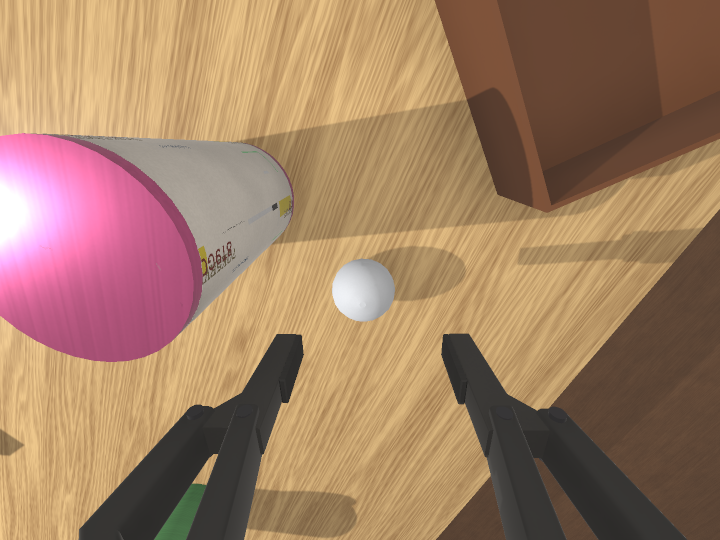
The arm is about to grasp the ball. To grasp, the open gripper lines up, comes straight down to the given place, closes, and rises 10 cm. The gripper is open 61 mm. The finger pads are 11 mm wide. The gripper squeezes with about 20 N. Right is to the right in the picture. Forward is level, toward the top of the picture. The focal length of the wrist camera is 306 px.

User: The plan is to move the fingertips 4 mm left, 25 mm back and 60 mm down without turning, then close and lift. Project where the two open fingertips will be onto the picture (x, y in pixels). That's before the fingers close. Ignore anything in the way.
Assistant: (318, 322) and (412, 321)

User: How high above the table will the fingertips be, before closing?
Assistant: 26 mm

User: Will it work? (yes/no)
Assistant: no

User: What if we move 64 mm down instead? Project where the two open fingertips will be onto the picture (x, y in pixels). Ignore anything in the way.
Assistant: (323, 284) and (419, 283)

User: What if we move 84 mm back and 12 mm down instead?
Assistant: (317, 452) and (422, 453)

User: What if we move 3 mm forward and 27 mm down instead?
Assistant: (312, 308) and (431, 307)

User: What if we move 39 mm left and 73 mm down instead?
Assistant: (267, 278) and (358, 277)

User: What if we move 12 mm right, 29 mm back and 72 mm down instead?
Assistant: (343, 318) and (432, 318)

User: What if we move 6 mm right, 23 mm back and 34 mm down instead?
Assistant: (328, 342) and (435, 342)

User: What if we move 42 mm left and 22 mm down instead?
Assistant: (231, 317) and (349, 316)

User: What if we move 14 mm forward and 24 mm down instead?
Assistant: (310, 293) and (434, 292)
